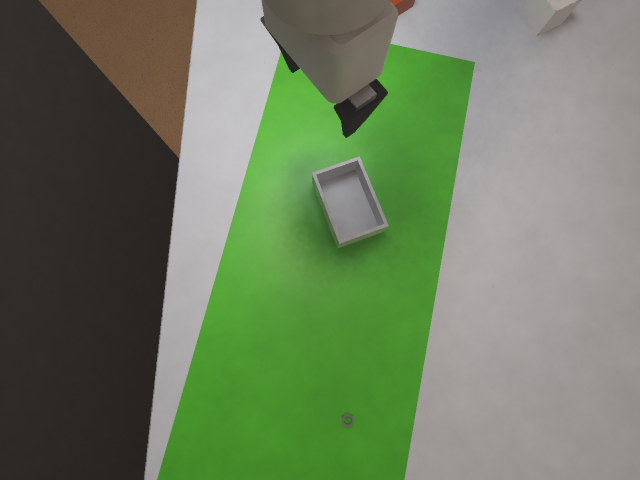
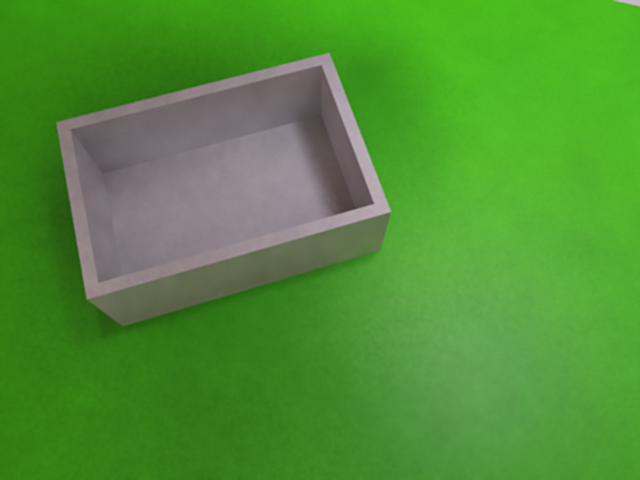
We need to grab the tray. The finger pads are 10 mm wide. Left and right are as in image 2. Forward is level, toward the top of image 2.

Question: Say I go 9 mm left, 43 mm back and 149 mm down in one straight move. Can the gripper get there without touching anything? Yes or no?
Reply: No
